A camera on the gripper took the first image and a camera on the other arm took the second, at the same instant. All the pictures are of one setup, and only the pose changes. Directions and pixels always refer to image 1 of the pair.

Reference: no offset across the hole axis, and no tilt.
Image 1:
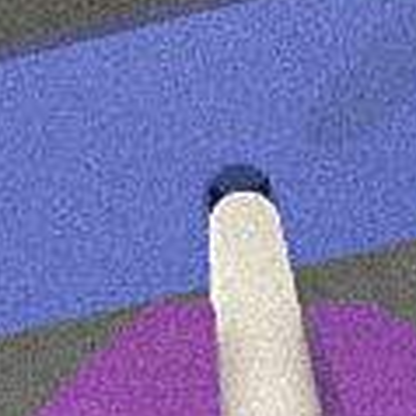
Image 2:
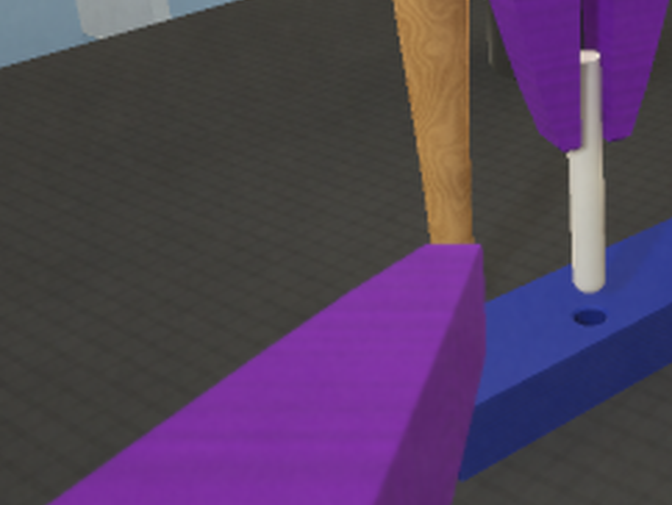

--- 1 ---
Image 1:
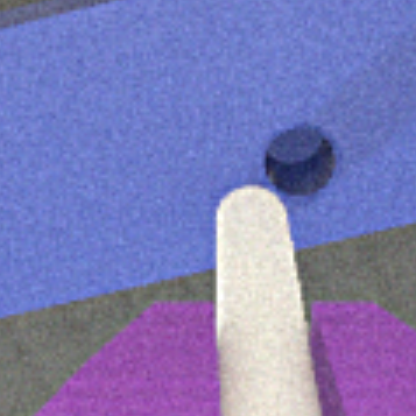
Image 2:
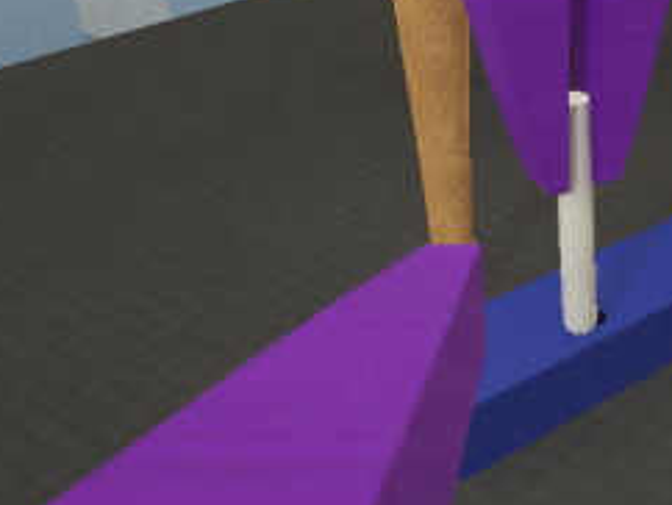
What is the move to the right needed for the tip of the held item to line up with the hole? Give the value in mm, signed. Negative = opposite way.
6.9
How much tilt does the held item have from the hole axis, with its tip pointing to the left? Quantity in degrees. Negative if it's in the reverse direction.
-0.6

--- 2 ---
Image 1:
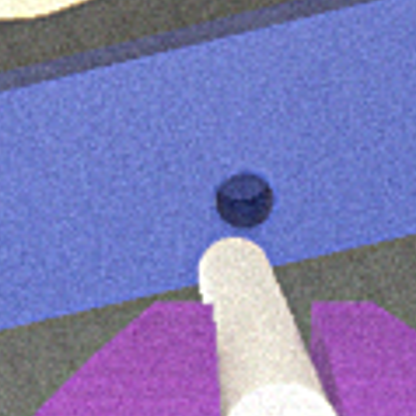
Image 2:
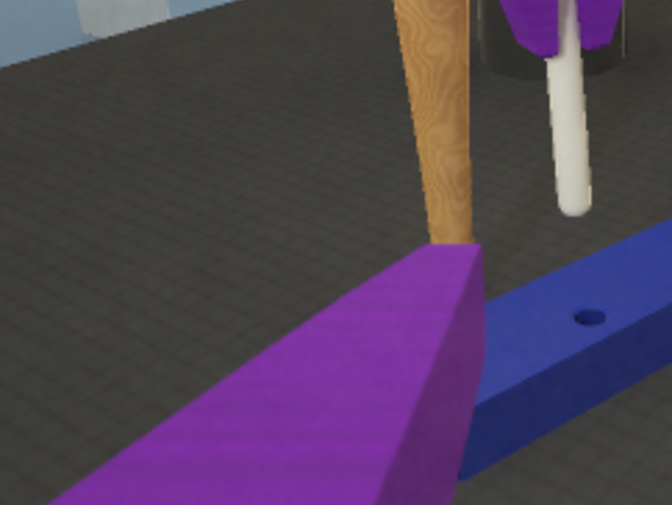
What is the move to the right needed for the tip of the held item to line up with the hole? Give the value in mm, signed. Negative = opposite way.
2.6
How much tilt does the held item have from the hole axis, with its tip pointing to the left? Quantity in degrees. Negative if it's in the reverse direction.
2.3
